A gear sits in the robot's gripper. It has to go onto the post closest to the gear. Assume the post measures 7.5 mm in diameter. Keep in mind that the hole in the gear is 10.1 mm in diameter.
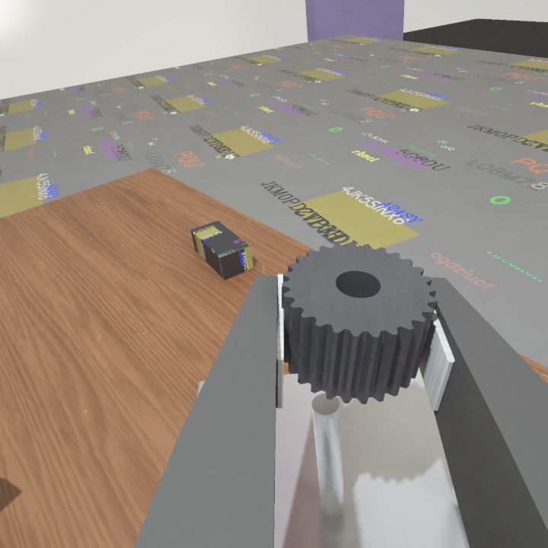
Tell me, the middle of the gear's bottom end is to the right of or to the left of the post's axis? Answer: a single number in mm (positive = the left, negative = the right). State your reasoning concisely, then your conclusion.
Leading end at [349, 348], post at [325, 403]
Gap along the axis ≈ 19.7 mm
Pushed straight on, it lands at [350, 402]
Its miss has a component of 25.4 px to the right
Scale that way ≈ 3.7 px/mm
Offset = 25.4 / 3.7 = 6.9 mm
So: -6.9
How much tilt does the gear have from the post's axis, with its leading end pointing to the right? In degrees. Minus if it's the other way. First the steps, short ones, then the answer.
Leading end at [349, 348]
20 mm back along its center line: [357, 285]
If it were straight, that would be at [347, 282]
The difference has a component of 10.1 px to the right
At about 4.49 px/mm, that's 10.1 / 4.49 = 2.2 mm
Its tail end leans asin(2.2 / 20) = 6° that way, so its leading end points to the left
So: -6
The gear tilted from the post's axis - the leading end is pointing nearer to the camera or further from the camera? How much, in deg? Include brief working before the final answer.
If it were straight, the gear would be seen about 48° from end-on
It's seen about 46° from end-on
Its tail end leans 48 - 46 = 2° nearer to the camera, so its leading end points further from the camera
So: further, 2°
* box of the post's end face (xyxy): [311, 393, 339, 414]
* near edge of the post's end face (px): [325, 414]
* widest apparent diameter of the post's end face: 28 px
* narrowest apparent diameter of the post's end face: 21 px
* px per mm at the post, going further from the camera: 2.8
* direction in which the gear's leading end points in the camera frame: [0.00, 0.81, 0.59]
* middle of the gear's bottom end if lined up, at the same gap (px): [321, 350]
